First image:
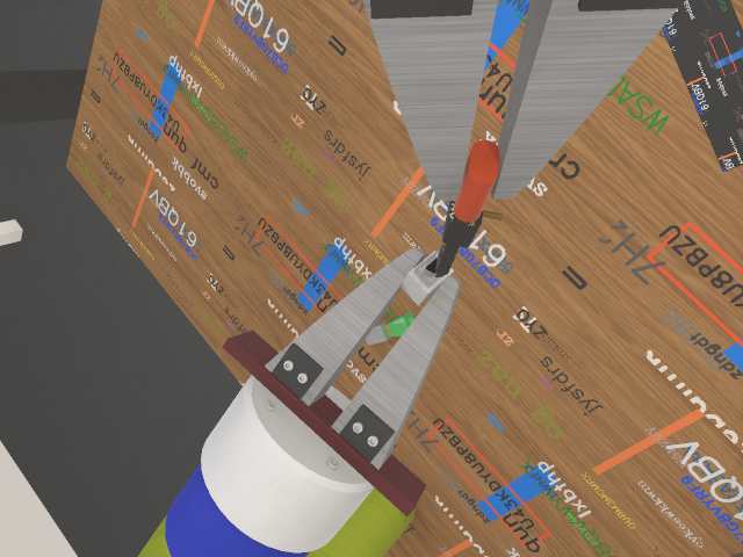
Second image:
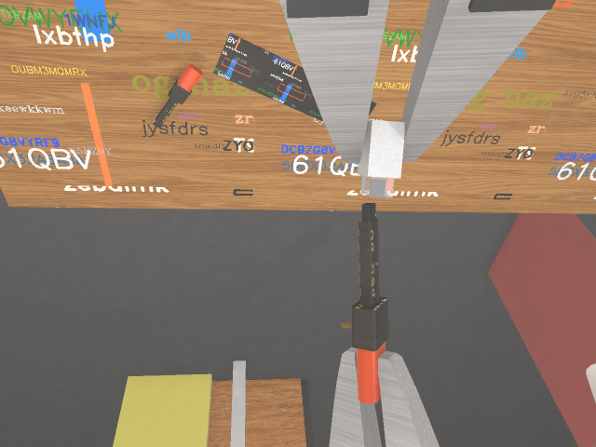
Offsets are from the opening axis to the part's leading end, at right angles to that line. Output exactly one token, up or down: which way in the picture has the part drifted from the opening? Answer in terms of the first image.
down
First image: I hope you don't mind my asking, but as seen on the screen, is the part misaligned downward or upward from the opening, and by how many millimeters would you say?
Downward, 3 mm
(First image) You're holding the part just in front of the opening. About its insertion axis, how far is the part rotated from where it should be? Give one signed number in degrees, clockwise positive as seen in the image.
-36°
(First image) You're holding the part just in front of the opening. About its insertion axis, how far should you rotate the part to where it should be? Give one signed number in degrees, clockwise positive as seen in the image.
+36°
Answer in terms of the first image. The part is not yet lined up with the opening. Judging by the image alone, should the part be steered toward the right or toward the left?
Toward the left
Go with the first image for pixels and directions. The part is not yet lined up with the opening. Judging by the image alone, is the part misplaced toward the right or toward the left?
Toward the right
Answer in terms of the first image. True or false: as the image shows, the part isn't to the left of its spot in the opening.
True
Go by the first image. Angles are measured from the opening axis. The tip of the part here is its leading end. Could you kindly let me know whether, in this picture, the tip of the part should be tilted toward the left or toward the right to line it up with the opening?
The tip should be tilted toward the left.
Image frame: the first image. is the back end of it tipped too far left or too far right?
left
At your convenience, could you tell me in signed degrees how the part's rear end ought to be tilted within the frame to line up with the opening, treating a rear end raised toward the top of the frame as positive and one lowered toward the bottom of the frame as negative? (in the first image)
-5°
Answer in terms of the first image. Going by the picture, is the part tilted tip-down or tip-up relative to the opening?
tip-down
